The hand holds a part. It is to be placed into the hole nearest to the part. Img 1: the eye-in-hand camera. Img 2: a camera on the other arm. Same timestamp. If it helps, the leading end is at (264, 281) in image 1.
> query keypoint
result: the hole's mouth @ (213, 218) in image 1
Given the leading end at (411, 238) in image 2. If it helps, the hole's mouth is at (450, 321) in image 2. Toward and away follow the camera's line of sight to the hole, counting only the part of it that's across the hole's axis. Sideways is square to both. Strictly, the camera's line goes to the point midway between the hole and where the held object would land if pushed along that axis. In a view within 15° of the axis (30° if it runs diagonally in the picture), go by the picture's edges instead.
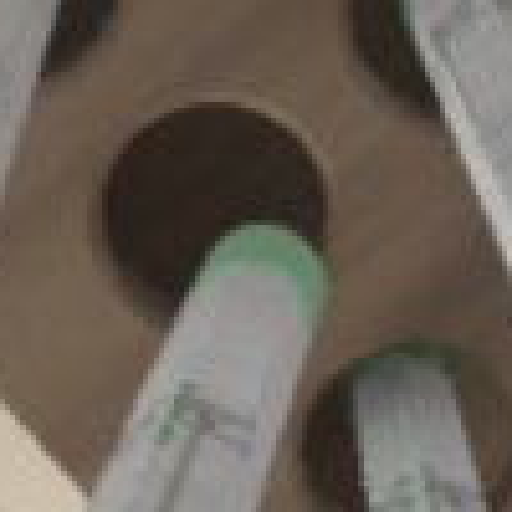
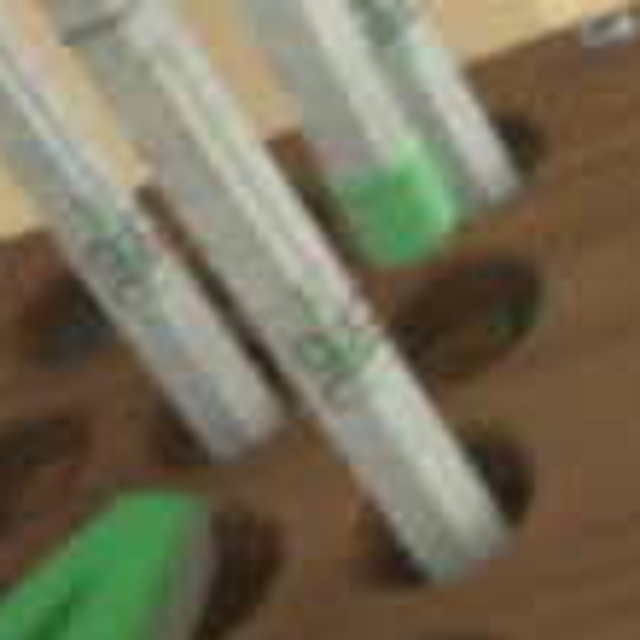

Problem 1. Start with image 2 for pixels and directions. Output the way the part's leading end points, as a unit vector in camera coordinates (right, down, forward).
[0.32, 0.67, 0.67]
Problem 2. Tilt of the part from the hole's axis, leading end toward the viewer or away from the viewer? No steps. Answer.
Away
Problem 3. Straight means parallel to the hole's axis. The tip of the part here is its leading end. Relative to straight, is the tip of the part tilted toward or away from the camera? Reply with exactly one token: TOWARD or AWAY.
AWAY
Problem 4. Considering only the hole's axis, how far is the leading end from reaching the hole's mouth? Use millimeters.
6 mm
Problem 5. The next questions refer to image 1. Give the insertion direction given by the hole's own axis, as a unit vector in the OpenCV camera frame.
[0.05, -0.34, 0.94]
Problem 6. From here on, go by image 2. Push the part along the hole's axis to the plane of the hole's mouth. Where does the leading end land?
(444, 291)
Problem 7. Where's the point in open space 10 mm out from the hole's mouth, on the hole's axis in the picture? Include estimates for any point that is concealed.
(398, 237)
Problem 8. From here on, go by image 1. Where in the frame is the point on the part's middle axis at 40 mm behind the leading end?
(191, 461)
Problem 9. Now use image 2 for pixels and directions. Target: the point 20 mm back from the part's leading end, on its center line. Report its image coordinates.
(322, 66)
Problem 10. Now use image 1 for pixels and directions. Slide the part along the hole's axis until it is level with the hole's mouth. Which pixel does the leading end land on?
(263, 259)
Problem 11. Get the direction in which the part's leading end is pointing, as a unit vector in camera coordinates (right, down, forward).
[0.17, -0.34, 0.92]
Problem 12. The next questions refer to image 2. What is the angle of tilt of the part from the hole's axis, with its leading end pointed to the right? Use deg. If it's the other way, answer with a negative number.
-3
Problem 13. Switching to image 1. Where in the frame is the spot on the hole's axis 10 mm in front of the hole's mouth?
(214, 252)
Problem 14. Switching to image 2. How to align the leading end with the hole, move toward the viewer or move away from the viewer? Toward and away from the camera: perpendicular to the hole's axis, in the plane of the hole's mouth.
Toward
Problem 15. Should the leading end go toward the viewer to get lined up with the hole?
Yes
